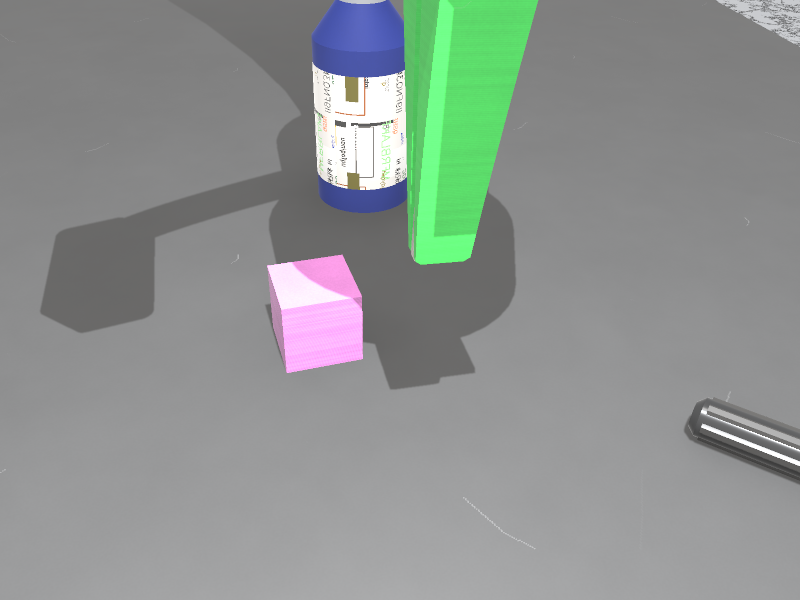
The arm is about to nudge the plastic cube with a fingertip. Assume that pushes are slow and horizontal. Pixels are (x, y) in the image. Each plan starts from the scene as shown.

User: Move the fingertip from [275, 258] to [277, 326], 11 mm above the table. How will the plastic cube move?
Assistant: It slides, and turns counterclockwise by about 30° (seen from above).

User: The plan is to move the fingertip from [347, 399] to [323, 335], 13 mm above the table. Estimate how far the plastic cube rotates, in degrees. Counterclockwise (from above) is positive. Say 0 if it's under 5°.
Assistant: 0

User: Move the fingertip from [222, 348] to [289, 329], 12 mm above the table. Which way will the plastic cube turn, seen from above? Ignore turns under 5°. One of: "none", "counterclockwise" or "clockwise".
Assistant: none

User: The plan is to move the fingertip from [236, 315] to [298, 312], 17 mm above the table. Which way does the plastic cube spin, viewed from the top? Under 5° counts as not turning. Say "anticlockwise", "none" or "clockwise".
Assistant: none

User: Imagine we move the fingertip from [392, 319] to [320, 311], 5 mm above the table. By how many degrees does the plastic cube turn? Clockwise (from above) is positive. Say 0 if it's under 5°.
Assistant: -34

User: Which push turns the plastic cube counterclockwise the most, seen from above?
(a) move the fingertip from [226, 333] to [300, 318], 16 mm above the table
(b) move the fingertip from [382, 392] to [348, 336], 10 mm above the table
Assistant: (b)

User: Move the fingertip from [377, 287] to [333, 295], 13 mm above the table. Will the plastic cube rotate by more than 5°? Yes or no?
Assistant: Yes
